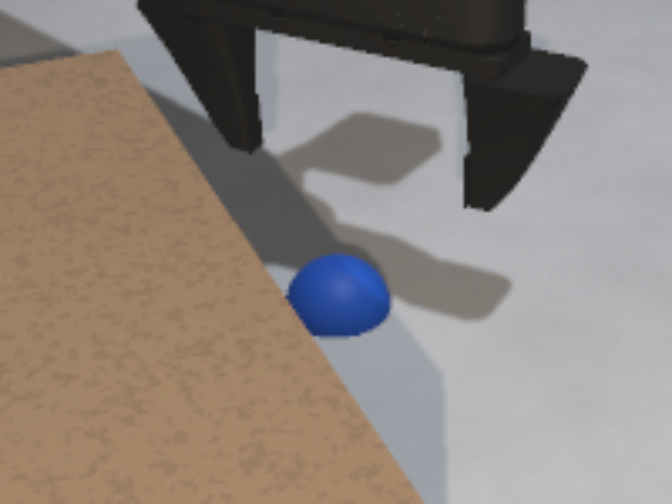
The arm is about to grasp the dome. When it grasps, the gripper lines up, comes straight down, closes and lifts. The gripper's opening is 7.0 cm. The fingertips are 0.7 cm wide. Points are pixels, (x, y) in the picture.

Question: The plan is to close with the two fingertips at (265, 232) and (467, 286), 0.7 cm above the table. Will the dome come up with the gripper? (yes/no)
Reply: no
